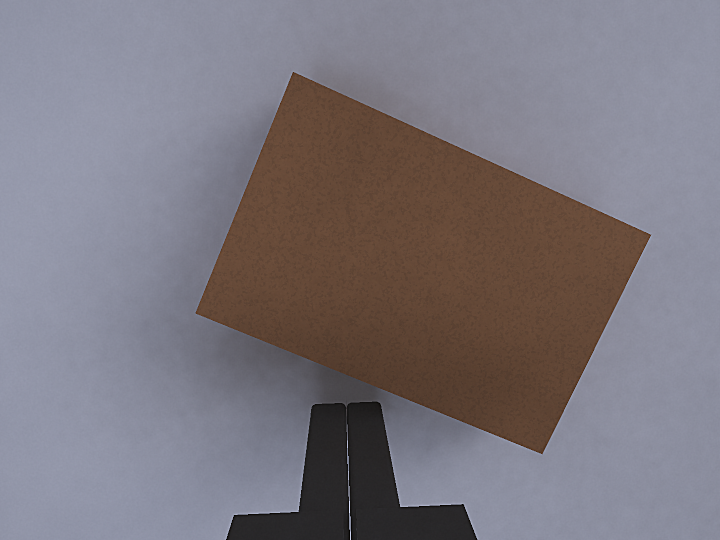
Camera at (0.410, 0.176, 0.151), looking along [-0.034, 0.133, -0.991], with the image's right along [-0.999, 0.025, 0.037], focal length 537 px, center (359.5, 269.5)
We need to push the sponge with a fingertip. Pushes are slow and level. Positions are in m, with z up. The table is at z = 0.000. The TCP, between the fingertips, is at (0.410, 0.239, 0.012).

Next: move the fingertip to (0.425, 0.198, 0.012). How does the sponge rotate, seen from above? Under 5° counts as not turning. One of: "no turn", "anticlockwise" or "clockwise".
clockwise

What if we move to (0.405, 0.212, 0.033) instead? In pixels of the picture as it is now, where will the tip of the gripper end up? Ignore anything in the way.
(367, 354)
